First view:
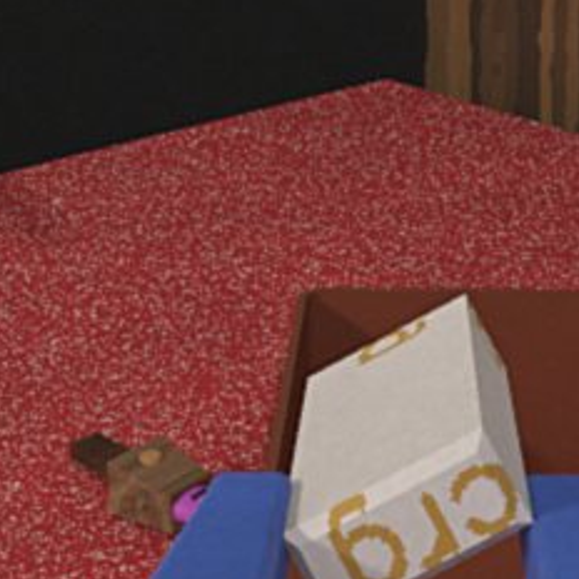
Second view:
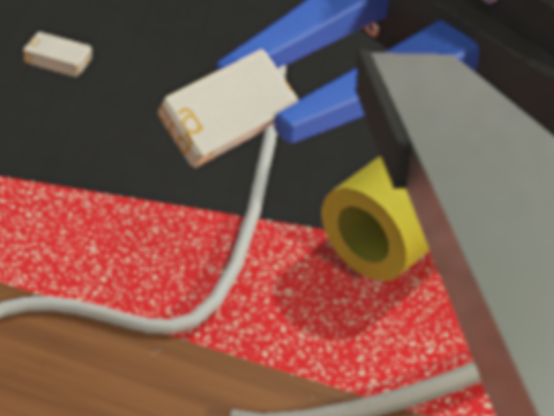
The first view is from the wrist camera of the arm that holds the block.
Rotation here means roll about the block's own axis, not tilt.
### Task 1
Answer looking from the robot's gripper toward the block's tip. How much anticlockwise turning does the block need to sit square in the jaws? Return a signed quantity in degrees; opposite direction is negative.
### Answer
-29
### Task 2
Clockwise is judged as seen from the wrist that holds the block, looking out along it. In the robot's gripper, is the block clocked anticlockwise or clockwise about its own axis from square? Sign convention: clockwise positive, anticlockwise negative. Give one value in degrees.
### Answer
-29
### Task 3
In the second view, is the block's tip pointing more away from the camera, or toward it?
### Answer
Toward
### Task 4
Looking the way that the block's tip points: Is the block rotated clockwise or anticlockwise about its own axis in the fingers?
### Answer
Anticlockwise
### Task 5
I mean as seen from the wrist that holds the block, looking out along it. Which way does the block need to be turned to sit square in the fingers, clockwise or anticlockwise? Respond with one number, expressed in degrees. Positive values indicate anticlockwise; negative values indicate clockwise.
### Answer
-29
